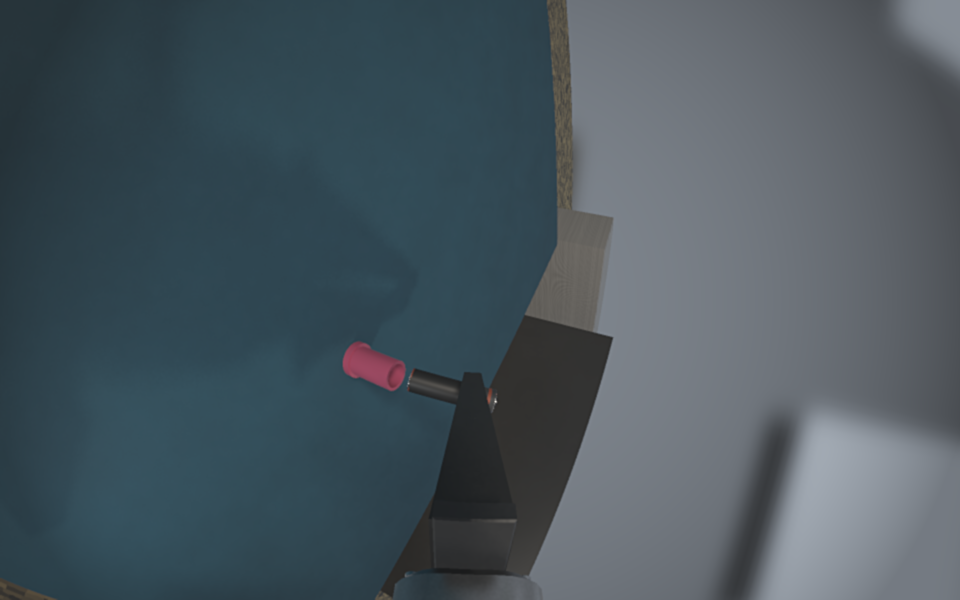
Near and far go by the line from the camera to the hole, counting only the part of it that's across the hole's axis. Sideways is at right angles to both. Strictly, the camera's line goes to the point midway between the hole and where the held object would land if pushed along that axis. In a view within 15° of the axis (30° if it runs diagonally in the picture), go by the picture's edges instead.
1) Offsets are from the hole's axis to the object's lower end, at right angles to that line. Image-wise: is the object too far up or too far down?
Too far up
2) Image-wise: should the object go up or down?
Down
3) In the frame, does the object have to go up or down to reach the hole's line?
It has to go down in the frame.
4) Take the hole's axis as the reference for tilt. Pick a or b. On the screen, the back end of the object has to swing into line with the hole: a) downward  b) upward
a
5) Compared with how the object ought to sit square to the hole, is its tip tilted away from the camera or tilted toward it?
Toward it
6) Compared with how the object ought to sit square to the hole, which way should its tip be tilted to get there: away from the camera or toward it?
Away from the camera
